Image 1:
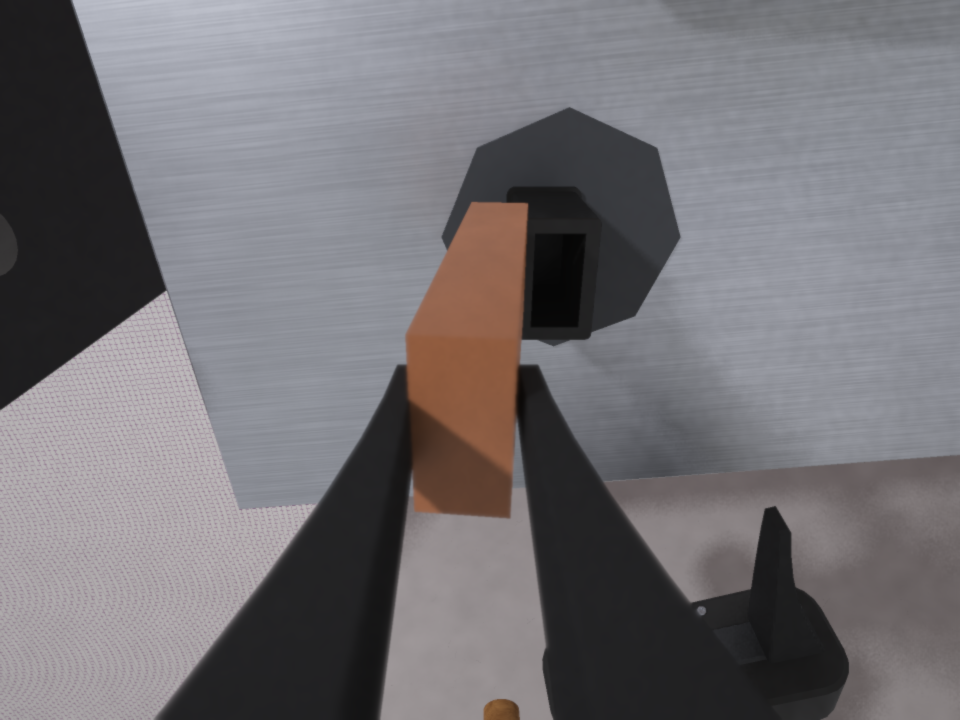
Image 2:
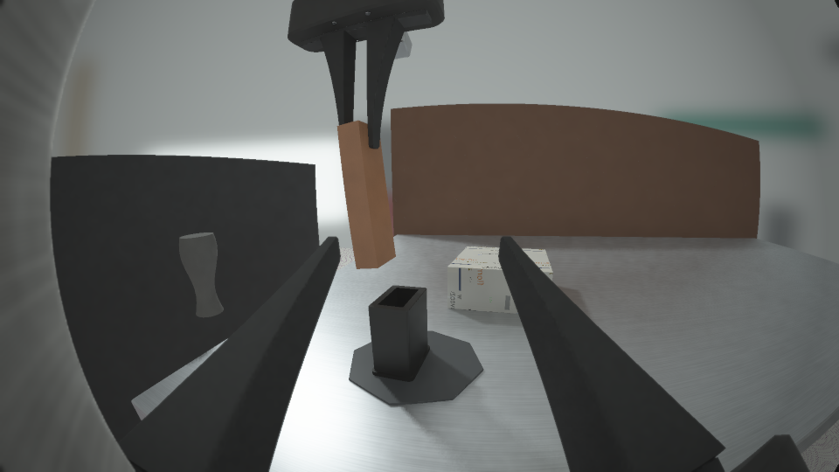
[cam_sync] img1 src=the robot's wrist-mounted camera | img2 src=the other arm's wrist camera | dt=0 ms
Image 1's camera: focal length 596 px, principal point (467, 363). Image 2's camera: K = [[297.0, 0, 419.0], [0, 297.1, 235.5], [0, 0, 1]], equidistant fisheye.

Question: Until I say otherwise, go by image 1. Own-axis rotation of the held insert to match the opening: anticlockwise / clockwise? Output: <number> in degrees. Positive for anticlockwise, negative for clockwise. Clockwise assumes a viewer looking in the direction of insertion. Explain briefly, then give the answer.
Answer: Across its leading end, its midline runs from (471, 257) to (525, 258)
Matched to the opening, that would run from (471, 257) to (525, 258)
So it's rolled about 0°
Answer: 0

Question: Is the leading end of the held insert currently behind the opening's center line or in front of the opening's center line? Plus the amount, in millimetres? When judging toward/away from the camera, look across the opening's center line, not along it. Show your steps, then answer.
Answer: Image 1: leading end at (498, 257), opening at (557, 282)
Image 2: leading end at (377, 262), opening at (399, 296)
Let g be the gap along the axis, d the offset away from image 1's camera, and s the offset to the right in image 1
s ≈ -19.2 mm
In image 1 it looks -17.1 mm out along the axis: 0.34 g + 0.93 d + 0.1 s = -17.1
In image 2 it looks 30.6 mm out along the axis: 0.93 g - 0.36 d - 0.01 s = 30.6
Solving: g = 23.1 mm, d = -24.8 mm
Answer: 24.8 mm in front

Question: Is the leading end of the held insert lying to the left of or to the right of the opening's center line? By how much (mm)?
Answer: 19.2 mm left

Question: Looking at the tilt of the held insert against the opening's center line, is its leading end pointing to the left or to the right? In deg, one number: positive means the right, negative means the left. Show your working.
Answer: Leading end at (498, 257)
50 mm back along its center line: (488, 305)
If it were straight, that would be at (506, 304)
The difference has a component of 17.0 px to the left
At about 3.35 px/mm, that's 17.0 / 3.35 = 5.1 mm
Its tail end leans asin(5.1 / 50) = 6° that way, so its leading end points to the right
Answer: 6
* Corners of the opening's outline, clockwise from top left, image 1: (535, 233), (586, 233), (578, 327), (530, 327)
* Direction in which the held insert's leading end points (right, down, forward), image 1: [0.11, -0.44, 0.89]
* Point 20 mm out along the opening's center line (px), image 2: (398, 273)
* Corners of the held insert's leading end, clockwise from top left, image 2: (356, 269), (376, 257), (396, 256), (377, 268)
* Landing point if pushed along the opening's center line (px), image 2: (378, 287)
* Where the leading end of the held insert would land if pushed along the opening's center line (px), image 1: (495, 242)
